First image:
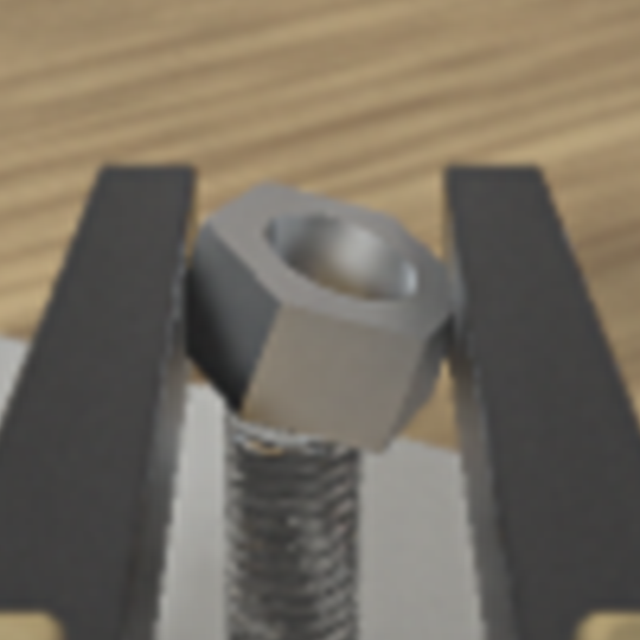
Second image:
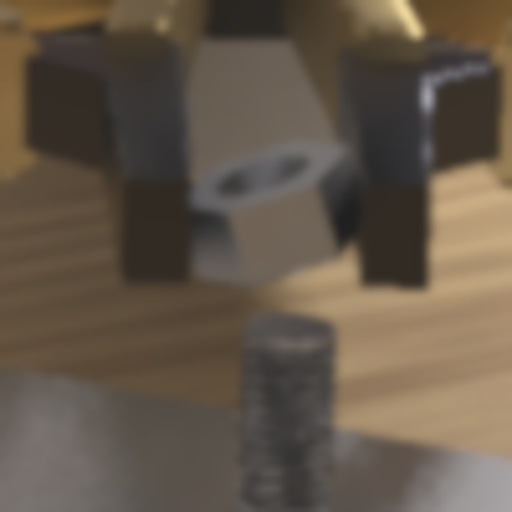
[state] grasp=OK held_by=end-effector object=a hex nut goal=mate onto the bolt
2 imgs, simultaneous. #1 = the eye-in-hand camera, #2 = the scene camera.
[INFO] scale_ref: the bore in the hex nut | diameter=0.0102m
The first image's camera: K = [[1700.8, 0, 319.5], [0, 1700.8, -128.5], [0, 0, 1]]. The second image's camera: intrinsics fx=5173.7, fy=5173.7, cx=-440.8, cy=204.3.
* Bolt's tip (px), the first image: (292, 406)
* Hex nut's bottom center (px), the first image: (298, 368)
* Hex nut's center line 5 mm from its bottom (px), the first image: (323, 302)
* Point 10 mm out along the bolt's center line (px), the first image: (291, 275)
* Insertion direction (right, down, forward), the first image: [0.00, 0.97, 0.25]
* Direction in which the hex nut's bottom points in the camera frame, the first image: [-0.33, 0.92, 0.23]
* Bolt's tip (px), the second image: (290, 327)
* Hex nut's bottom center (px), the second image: (286, 251)
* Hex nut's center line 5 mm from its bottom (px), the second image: (271, 207)
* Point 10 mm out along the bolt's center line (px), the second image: (294, 233)
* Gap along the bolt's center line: 0.62 cm
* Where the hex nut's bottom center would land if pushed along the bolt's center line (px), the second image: (283, 309)
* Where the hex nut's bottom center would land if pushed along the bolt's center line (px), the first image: (298, 452)
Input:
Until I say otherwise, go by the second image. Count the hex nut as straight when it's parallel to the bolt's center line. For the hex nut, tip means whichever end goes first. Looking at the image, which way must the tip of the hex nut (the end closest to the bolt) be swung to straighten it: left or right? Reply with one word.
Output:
left
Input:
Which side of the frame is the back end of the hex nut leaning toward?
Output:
Left
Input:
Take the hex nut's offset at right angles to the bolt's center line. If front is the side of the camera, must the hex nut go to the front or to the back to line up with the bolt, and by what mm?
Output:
To the front, 5.5 mm.
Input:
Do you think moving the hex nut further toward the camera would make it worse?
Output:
No
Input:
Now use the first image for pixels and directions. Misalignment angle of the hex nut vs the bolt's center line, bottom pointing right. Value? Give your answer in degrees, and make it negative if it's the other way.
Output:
-19
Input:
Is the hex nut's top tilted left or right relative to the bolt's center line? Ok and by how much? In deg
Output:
Right, 19 degrees
